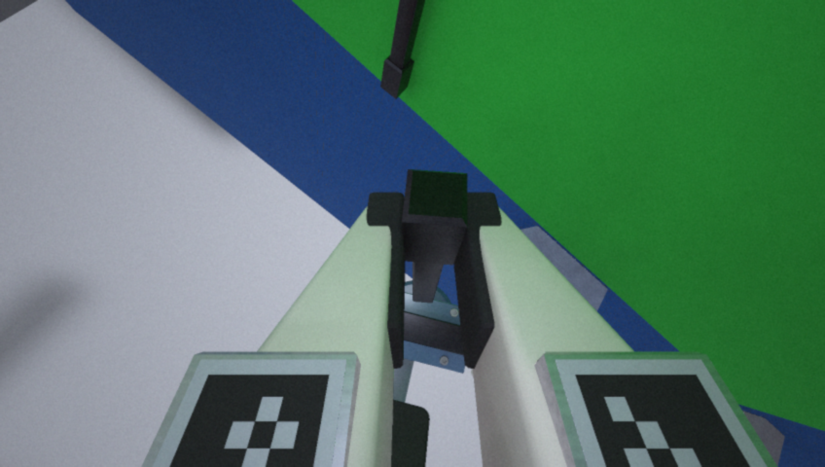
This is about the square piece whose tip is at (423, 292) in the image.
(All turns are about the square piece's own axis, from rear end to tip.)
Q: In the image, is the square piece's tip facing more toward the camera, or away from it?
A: Away
